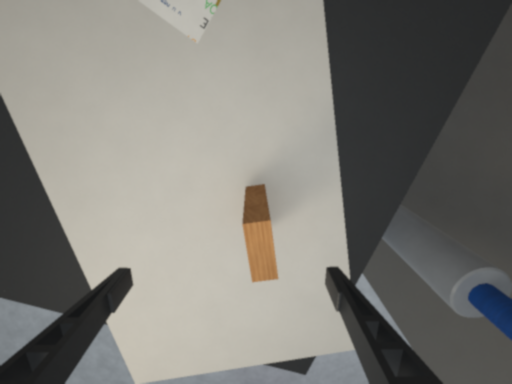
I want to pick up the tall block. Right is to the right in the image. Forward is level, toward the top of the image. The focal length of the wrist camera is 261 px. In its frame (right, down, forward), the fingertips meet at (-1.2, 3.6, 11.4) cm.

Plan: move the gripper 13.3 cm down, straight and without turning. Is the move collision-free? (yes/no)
yes
